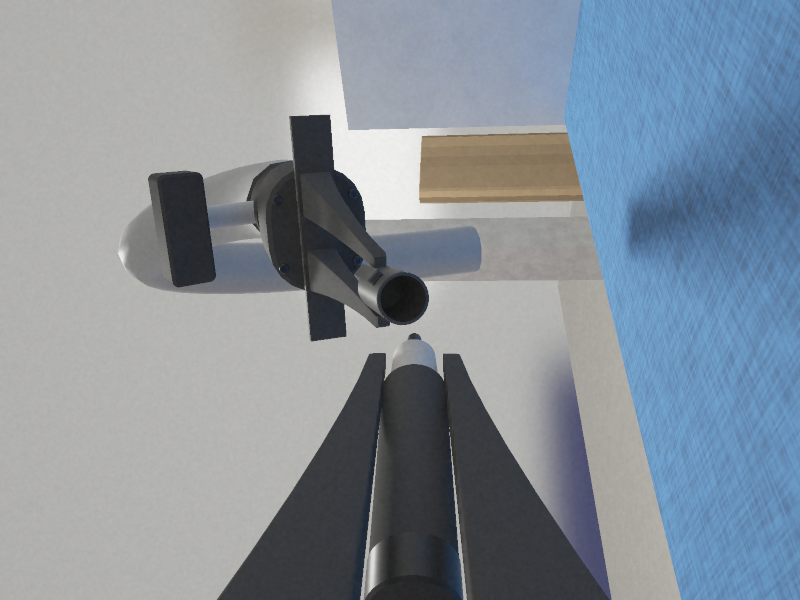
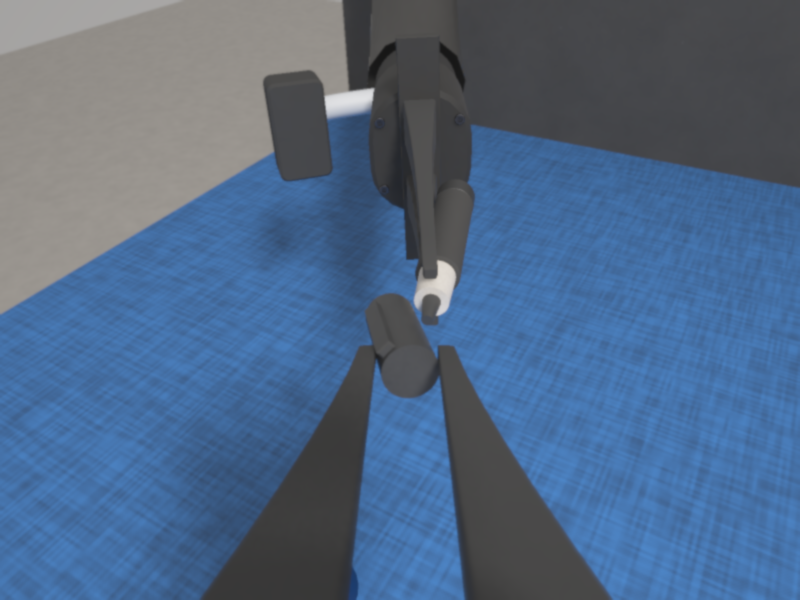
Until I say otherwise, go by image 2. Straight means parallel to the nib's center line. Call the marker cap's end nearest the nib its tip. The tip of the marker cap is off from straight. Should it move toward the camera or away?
toward
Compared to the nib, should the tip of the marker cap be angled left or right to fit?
Right.
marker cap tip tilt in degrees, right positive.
-15
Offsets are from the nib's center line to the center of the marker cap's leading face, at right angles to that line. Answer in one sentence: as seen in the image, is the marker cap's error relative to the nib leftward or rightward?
Its error is leftward.
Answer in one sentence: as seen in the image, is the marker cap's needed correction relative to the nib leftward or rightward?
Its needed correction is rightward.
